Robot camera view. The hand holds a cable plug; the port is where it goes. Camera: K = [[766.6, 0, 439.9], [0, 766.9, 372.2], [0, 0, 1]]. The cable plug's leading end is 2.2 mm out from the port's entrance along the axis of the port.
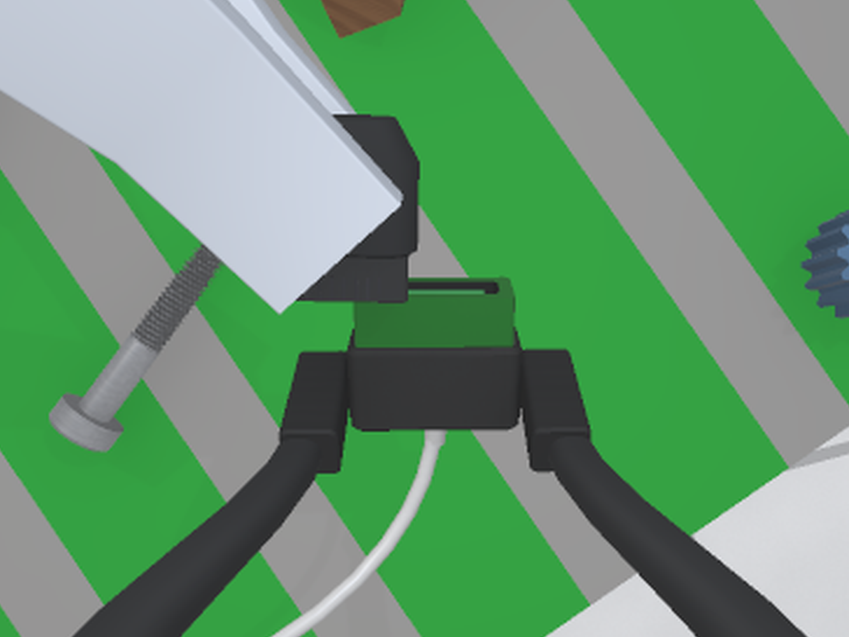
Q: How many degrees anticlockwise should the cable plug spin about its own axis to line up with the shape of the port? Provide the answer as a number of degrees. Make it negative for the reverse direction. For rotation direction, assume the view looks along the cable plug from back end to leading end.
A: -1
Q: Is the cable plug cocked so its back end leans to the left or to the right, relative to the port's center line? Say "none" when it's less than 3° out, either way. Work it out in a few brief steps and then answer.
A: Leading end at (339, 296)
20 mm back along its center line: (336, 164)
If it were straight, that would be at (331, 164)
The difference has a component of 4.8 px to the right
At about 6.93 px/mm, that's 4.8 / 6.93 = 0.7 mm
Its back end leans asin(0.7 / 20) = 2° that way, so its leading end points to the left
So: none
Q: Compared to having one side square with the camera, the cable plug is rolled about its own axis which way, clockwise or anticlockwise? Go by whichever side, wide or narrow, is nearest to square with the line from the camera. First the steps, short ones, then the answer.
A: Across its leading end, its midline runs from (271, 294) to (408, 297)
Square to the camera, that would run from (270, 296) to (407, 295)
So it's rolled about 5° clockwise
So: Clockwise
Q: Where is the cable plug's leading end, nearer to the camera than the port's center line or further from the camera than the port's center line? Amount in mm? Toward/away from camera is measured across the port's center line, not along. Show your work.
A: Leading end at (339, 296), port at (434, 287)
Gap along the axis ≈ 2.2 mm
Pushed straight in, it lands at (340, 309)
Its miss has a component of 19.2 px nearer to the camera
Scale that way ≈ 1.95 px/mm
Offset = 19.2 / 1.95 = 9.8 mm
So: 9.8 mm nearer
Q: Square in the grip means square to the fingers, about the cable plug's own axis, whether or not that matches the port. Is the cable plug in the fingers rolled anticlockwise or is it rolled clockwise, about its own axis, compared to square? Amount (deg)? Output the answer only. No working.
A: 1° anticlockwise
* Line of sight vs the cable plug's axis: 72°
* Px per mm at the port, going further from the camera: 1.8
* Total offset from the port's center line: 18.2 mm
